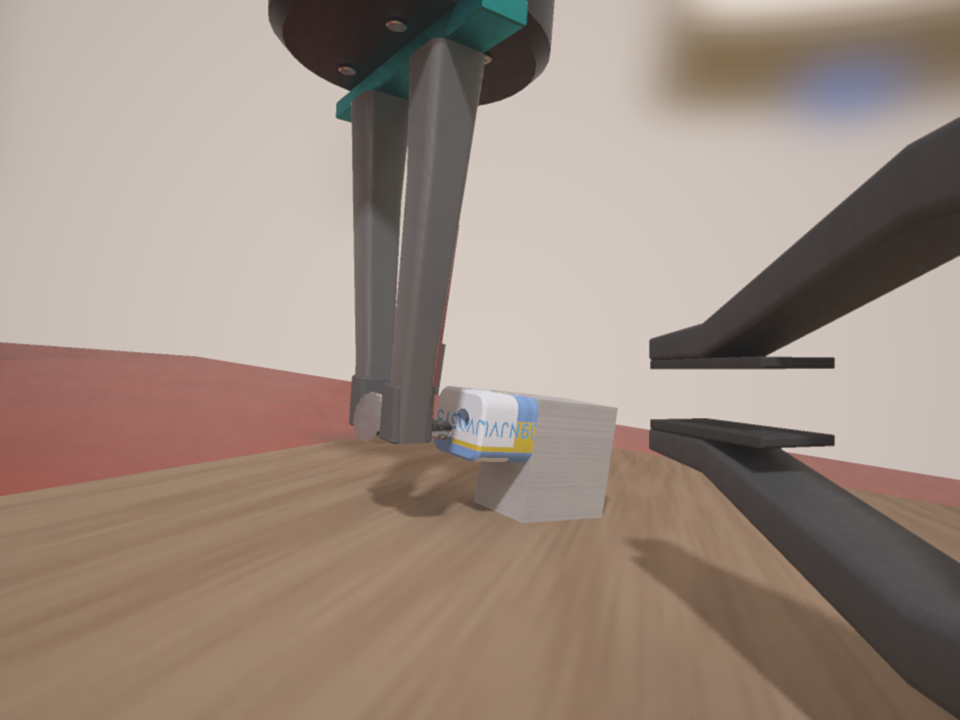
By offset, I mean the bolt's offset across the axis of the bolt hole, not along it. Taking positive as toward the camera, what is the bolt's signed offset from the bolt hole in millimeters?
-6 mm
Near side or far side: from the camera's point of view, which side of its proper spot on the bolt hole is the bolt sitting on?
Far side
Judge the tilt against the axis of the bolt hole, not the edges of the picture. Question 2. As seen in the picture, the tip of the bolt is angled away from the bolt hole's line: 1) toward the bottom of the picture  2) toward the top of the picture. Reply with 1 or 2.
1
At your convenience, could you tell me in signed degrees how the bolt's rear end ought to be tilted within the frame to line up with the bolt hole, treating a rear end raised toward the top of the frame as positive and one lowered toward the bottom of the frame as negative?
-5°
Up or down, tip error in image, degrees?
Down 5°
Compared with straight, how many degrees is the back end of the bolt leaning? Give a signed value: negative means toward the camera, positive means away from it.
-7°
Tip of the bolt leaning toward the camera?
No
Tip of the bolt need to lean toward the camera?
Yes
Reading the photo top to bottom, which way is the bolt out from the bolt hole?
Toward the bottom
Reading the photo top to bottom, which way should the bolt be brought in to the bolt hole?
Toward the top
